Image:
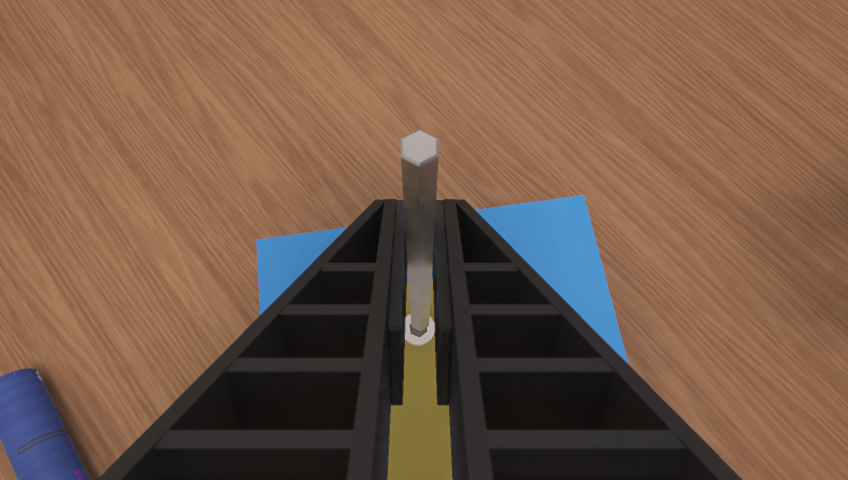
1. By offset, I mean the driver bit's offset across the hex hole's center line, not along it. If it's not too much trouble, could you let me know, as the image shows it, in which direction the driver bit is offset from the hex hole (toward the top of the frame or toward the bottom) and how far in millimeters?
Toward the bottom of the frame, 2.3 mm
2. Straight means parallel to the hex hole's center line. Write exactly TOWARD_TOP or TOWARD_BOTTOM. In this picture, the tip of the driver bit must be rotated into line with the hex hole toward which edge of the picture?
TOWARD_TOP
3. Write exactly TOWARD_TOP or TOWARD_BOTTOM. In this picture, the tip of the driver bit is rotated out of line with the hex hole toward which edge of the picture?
TOWARD_BOTTOM
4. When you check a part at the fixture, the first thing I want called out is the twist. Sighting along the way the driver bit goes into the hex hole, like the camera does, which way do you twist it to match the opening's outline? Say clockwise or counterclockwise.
counterclockwise
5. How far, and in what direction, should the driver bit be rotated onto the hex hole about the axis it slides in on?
8 degrees counterclockwise
